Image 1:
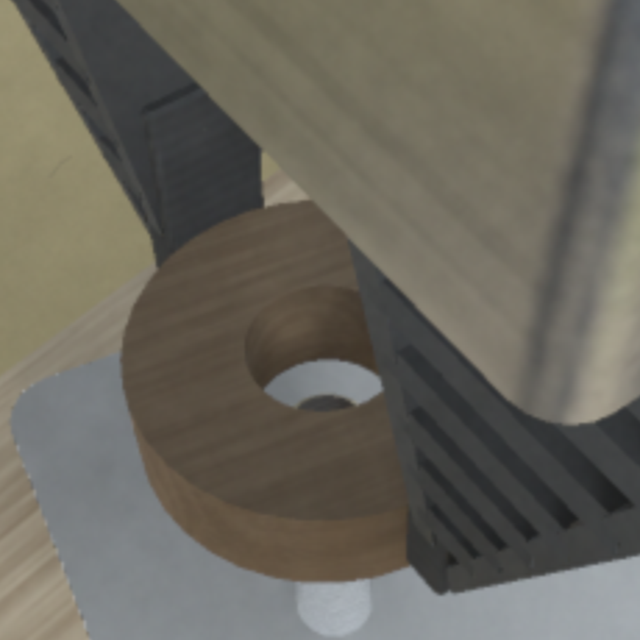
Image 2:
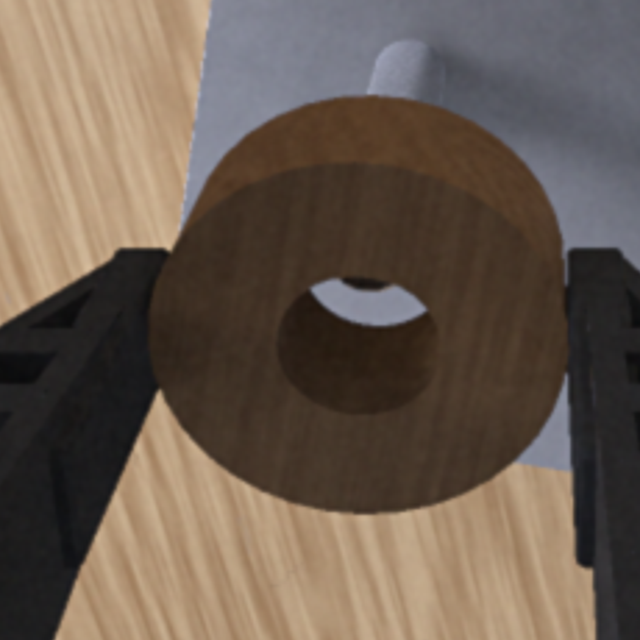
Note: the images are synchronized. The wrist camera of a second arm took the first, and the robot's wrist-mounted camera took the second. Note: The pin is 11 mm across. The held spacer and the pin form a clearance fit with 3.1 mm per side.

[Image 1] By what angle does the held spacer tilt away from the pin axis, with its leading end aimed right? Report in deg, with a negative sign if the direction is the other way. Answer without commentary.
0
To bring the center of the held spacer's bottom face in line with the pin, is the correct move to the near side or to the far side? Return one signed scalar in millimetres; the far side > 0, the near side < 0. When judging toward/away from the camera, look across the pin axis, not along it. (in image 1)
-1.1
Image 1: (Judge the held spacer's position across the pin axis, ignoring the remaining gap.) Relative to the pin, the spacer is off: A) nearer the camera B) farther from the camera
B
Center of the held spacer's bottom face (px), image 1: (326, 418)
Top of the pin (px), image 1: (327, 427)
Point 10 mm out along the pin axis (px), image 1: (324, 375)
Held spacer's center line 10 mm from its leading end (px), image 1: (324, 366)
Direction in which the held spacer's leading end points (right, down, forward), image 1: [0.00, 0.54, 0.84]
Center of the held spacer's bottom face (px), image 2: (376, 263)
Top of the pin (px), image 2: (368, 257)
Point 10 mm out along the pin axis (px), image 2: (355, 317)
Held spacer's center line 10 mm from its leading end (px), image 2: (363, 323)
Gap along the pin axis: 0.2 mm
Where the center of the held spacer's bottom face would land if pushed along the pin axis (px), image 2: (376, 261)
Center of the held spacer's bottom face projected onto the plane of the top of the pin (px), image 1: (326, 419)
